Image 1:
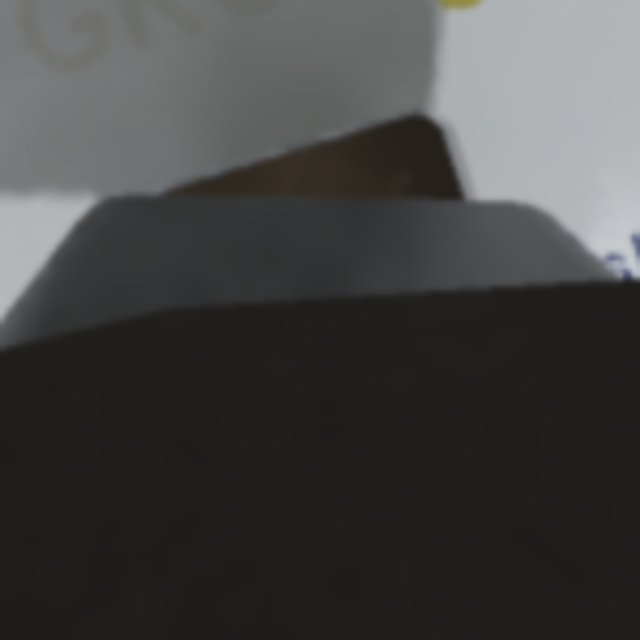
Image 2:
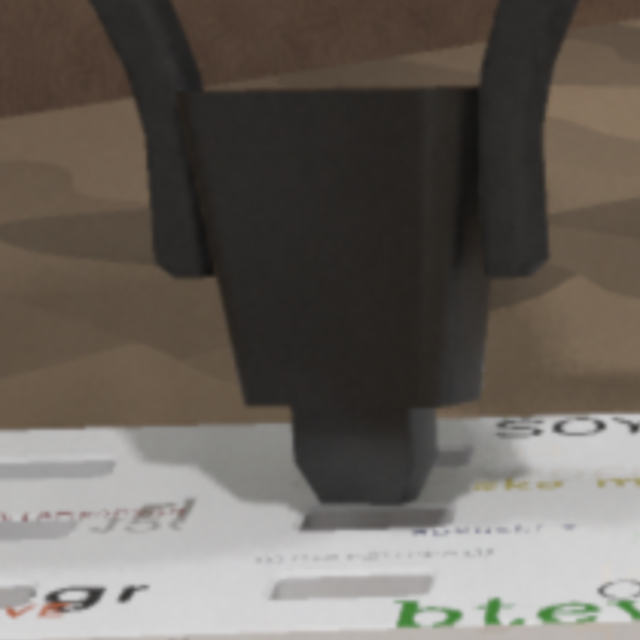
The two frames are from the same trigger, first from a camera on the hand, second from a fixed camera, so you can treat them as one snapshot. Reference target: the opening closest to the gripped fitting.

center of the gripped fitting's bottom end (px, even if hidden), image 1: (310, 258)
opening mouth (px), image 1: (315, 235)
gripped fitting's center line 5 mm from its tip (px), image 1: (313, 284)
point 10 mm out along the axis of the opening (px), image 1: (329, 308)
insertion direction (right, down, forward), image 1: [0.00, -0.23, 0.97]
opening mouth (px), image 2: (375, 516)
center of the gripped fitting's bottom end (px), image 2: (369, 501)
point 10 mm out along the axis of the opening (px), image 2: (369, 441)
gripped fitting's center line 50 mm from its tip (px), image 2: (344, 108)
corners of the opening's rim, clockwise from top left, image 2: (305, 507), (453, 503), (446, 526), (295, 530)
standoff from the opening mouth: 2.1 mm
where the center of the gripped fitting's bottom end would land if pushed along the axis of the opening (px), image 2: (370, 517)
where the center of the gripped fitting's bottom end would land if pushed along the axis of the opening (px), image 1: (307, 243)

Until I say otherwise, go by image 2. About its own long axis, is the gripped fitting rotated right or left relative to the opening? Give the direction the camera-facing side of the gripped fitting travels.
left

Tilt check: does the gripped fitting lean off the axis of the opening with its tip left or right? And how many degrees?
left, 1°

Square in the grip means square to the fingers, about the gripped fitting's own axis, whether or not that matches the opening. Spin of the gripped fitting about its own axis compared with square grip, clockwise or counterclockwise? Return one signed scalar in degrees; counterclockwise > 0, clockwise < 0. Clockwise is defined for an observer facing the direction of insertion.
0

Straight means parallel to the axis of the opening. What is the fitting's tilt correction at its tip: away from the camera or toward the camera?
The tip needs 8° away from the camera.
